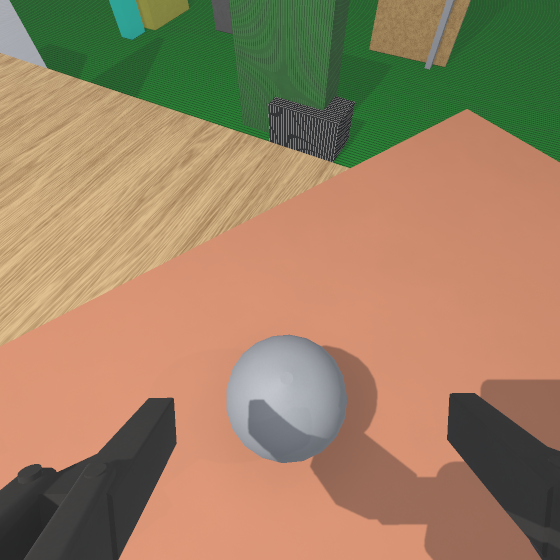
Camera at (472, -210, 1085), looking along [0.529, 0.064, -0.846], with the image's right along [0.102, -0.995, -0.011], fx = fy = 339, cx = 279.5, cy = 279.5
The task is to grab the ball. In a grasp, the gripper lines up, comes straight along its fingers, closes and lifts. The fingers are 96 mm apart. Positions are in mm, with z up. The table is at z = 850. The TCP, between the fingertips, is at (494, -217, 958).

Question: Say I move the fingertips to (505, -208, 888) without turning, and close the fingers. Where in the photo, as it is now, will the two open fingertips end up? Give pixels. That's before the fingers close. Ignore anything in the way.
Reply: (198, 421) and (374, 418)

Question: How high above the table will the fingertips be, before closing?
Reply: 38 mm

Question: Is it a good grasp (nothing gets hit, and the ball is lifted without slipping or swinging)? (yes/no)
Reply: yes

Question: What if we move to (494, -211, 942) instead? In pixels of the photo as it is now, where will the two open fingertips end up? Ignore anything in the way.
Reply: (170, 426) and (415, 423)

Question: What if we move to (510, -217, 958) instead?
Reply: (186, 376) and (441, 372)

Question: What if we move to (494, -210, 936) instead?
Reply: (173, 429) and (408, 425)

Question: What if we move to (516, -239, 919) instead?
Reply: (252, 392) and (454, 389)
